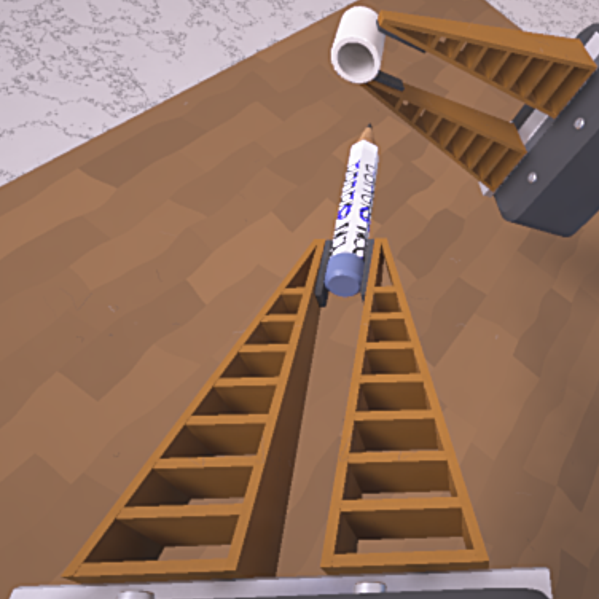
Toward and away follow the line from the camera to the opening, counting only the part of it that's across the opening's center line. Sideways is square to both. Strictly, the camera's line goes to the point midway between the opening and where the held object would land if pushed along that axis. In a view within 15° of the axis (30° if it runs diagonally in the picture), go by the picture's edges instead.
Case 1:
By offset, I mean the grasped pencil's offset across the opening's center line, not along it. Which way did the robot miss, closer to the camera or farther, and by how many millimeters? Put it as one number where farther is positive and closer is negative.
+21 mm

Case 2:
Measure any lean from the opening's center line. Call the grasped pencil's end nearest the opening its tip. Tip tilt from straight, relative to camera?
4° away from the camera.

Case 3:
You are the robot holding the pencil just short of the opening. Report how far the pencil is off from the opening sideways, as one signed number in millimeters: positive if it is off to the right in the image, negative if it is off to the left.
+10 mm
